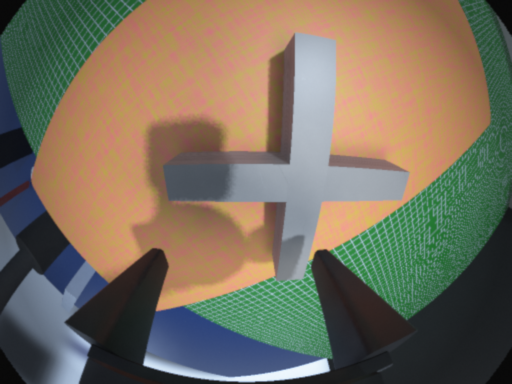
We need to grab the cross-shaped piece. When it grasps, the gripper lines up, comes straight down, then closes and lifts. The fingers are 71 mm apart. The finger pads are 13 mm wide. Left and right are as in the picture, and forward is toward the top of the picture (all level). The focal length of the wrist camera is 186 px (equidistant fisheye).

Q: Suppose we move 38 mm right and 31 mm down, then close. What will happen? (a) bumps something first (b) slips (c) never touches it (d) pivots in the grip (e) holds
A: e
